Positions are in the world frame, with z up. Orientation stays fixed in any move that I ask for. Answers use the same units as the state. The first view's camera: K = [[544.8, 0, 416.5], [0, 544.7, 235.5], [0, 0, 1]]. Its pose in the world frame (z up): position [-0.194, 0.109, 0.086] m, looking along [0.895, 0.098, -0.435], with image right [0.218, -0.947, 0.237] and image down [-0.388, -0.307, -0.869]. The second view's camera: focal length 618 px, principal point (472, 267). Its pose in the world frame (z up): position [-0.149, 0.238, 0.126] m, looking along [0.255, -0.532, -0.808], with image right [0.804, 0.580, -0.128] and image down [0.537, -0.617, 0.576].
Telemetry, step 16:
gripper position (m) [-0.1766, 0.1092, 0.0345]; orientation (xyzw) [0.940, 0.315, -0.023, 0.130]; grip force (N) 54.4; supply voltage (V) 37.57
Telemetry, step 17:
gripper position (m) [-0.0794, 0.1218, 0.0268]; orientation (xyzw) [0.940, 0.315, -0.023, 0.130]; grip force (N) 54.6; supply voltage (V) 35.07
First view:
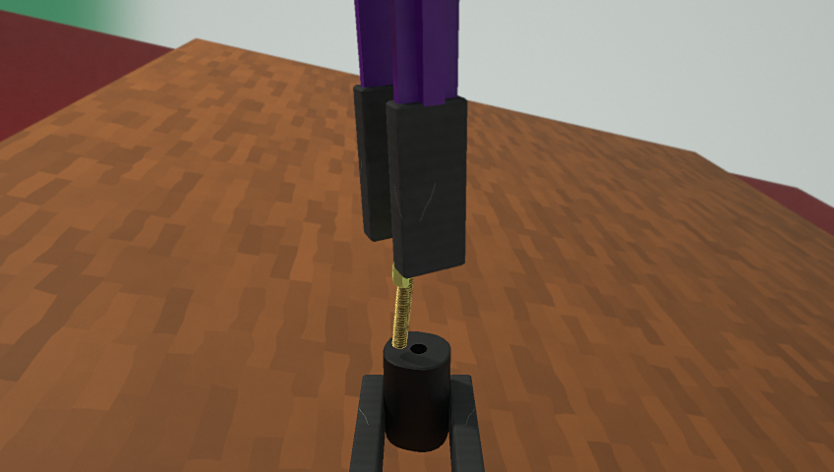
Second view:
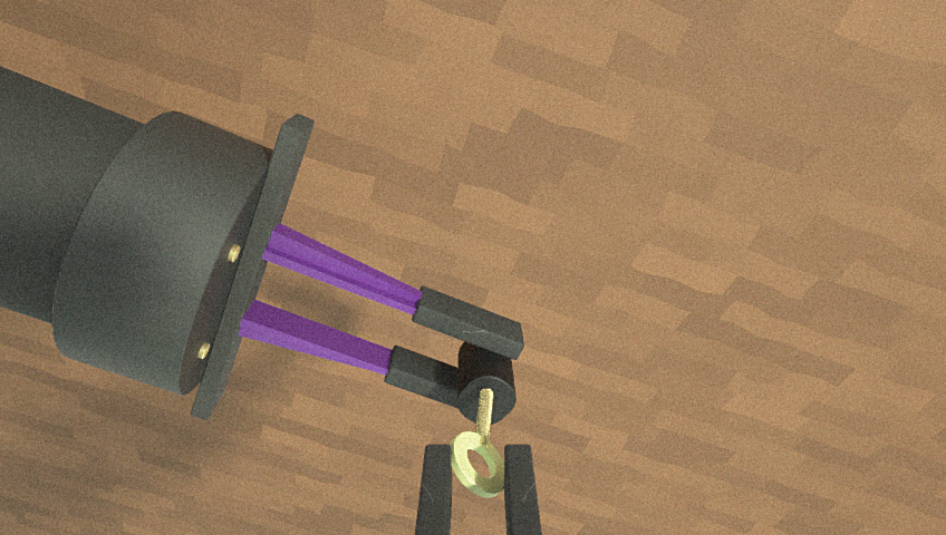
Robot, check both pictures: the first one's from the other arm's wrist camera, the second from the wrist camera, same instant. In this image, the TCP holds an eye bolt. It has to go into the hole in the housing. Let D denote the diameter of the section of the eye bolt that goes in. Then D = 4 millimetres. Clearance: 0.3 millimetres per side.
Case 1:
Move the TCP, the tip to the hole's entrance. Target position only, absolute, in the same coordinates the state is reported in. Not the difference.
[-0.0762, 0.1167, 0.0252]
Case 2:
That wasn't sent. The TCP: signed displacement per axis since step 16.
[0.0972, 0.0126, -0.0077]
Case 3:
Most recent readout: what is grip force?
54.6 N
